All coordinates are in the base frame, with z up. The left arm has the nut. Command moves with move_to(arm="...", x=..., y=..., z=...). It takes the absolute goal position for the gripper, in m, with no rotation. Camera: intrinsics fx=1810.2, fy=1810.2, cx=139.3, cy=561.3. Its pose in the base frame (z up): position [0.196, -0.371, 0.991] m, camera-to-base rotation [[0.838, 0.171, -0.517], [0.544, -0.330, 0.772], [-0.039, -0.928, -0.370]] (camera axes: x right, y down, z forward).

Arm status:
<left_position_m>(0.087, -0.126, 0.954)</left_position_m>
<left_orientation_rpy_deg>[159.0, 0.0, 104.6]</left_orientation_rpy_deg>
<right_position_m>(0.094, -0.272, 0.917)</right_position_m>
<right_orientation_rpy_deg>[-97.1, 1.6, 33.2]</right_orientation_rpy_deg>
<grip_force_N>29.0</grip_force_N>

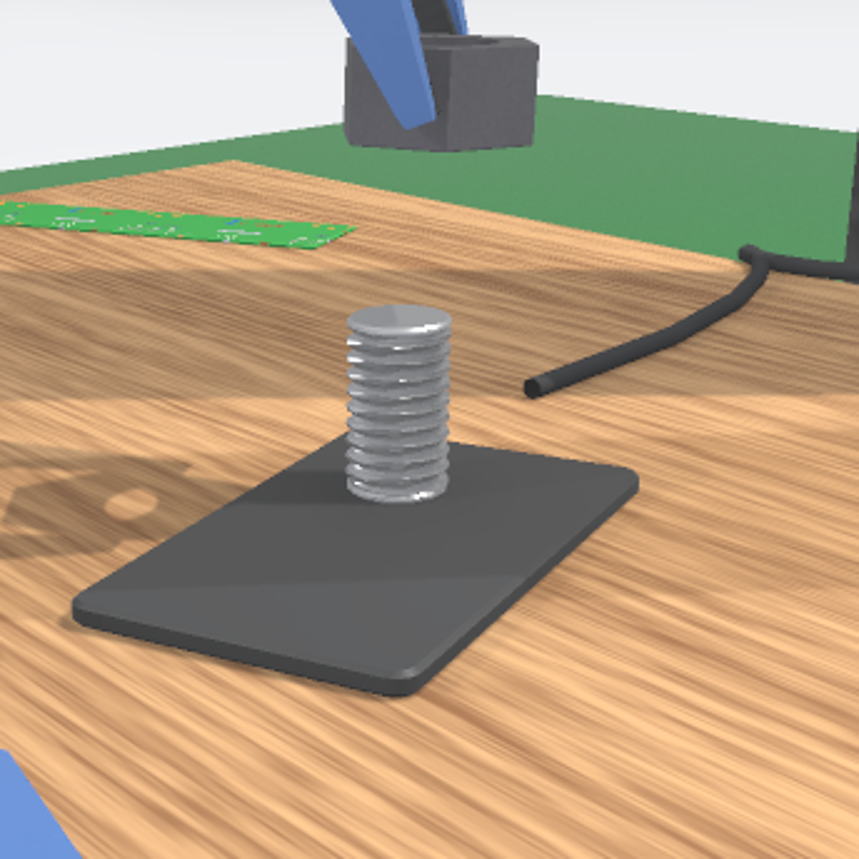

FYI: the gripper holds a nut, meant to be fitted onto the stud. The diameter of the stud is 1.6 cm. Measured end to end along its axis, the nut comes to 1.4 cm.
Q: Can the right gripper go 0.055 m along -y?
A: move_to(arm="right", x=0.094, y=-0.327, z=0.917)
